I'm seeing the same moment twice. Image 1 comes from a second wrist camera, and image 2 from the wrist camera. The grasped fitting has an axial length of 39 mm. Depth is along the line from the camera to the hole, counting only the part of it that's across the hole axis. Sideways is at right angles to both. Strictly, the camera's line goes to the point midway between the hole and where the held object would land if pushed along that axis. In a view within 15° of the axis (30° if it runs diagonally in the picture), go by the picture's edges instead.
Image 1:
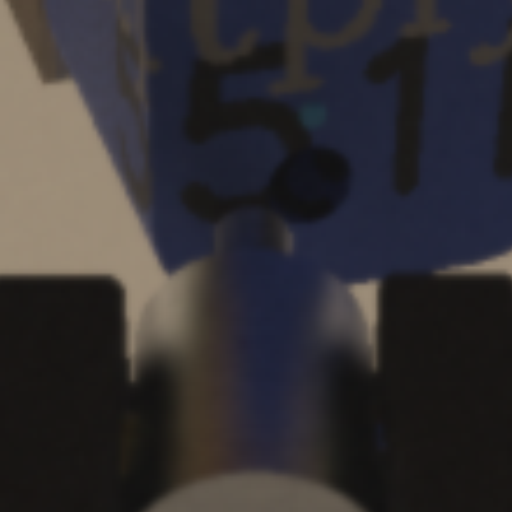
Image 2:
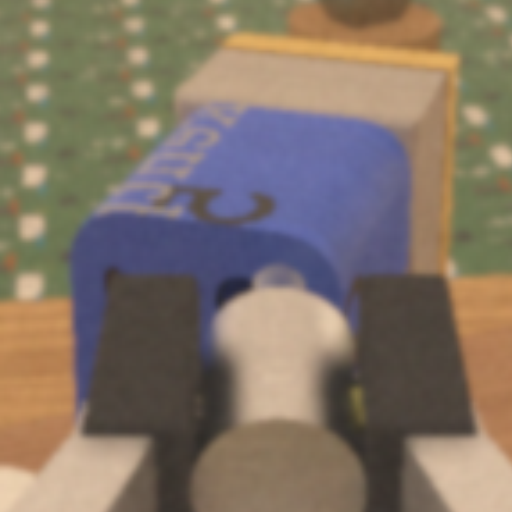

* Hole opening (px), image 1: (310, 185)
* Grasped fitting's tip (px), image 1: (251, 238)
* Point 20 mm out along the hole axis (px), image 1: (402, 337)
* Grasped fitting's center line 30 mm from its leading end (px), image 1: (253, 487)
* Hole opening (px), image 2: (241, 302)
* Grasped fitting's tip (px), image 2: (278, 286)
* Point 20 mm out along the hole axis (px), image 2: (184, 385)
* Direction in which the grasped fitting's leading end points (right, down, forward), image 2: [0.00, -0.36, 0.93]
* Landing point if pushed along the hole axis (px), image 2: (280, 282)
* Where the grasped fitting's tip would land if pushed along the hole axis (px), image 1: (248, 232)
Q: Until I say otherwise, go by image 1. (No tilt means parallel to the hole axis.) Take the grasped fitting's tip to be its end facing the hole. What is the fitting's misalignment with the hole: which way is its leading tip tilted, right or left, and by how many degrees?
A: Right, 14 degrees
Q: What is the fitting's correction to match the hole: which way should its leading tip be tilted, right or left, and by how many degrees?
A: Left, 14 degrees
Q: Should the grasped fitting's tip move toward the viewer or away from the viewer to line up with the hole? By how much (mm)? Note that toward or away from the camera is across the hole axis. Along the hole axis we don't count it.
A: Toward, 0.9 mm
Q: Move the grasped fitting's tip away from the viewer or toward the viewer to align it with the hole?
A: Toward
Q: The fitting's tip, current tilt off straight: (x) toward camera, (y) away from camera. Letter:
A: y
